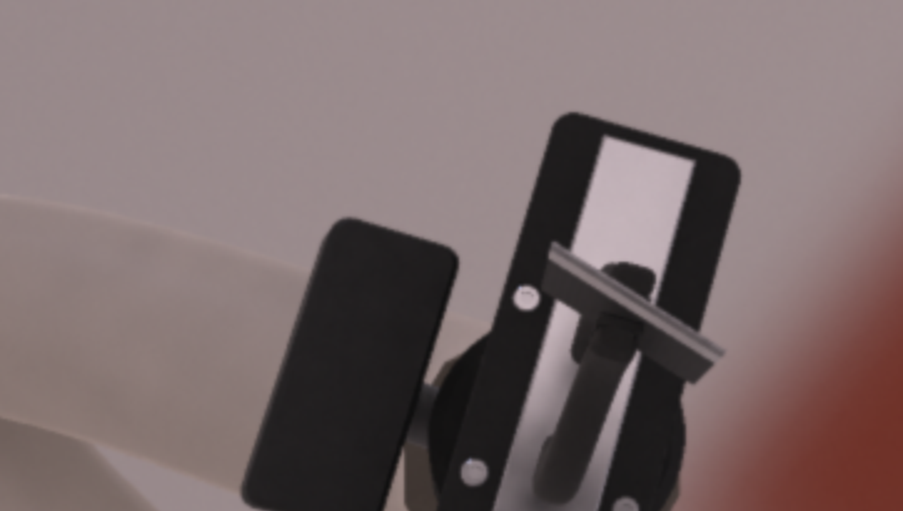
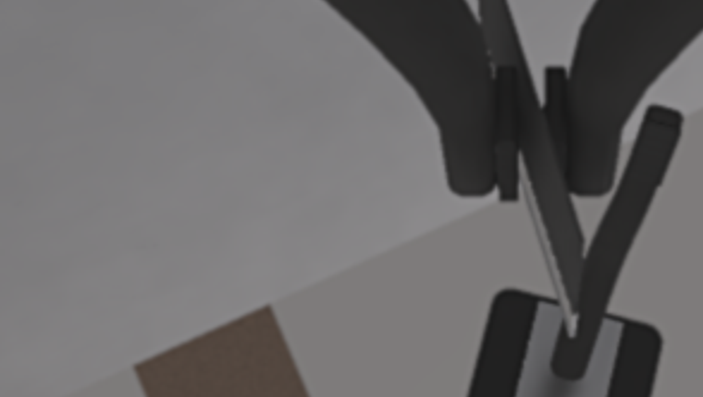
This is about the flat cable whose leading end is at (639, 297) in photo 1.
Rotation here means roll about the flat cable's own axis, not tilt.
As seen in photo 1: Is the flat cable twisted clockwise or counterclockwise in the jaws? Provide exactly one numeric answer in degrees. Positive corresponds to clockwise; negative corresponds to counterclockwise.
17
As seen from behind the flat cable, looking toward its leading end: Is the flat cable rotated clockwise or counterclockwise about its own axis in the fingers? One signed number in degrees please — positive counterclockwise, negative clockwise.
17
